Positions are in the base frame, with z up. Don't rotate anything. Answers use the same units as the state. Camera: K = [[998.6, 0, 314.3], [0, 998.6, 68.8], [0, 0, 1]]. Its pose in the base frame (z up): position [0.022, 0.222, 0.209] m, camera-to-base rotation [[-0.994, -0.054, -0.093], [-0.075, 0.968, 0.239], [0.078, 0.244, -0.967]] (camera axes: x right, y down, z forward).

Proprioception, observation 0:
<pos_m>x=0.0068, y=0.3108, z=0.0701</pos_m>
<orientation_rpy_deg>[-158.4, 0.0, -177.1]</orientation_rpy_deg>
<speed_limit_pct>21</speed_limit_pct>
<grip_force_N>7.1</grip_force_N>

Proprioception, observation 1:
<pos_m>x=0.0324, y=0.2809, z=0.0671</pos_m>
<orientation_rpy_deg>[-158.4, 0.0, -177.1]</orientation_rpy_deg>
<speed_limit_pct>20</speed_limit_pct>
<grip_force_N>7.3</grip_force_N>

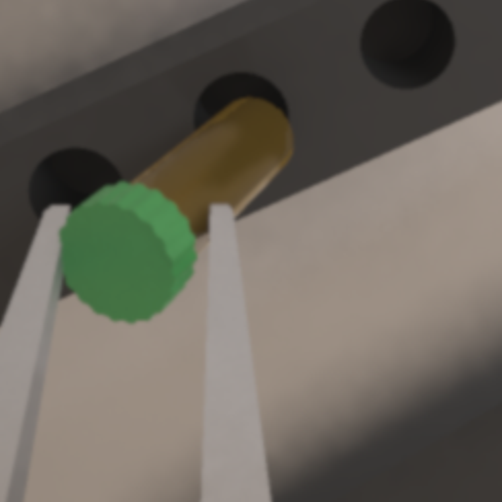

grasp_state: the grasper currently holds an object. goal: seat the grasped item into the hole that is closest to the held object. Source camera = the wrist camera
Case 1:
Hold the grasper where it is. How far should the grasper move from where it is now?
x=0.0000, y=0.0000, z=0.0000
